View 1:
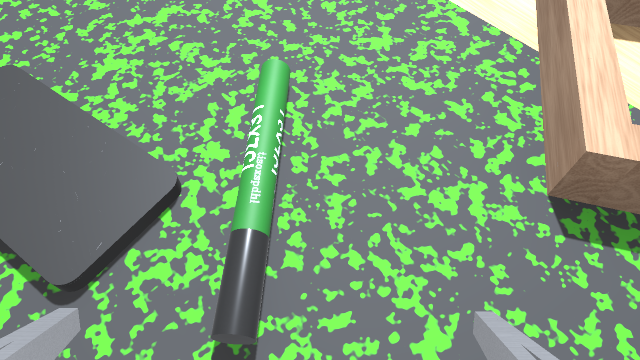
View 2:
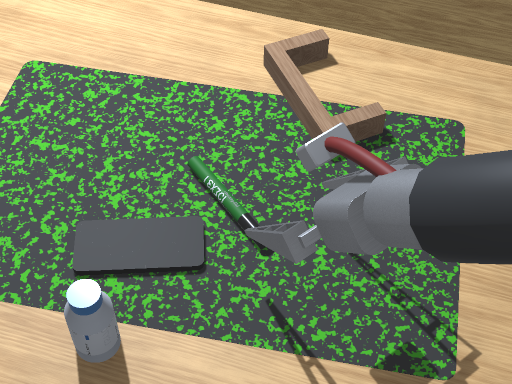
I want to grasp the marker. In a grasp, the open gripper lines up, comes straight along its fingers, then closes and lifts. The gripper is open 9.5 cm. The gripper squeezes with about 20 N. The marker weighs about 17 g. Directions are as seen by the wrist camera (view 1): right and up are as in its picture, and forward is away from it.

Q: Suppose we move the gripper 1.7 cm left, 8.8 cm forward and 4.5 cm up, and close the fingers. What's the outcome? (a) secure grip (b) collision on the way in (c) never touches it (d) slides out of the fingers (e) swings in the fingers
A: a

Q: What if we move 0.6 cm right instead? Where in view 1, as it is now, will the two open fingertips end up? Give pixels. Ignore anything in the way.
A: [105, 318] and [498, 321]

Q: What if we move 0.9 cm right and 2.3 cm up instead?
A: [115, 222] and [509, 225]

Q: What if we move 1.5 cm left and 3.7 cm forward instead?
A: [99, 281] and [387, 283]

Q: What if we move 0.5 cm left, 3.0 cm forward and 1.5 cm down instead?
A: [119, 334] and [422, 336]

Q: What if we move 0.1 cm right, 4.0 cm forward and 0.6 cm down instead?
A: [150, 297] and [430, 299]
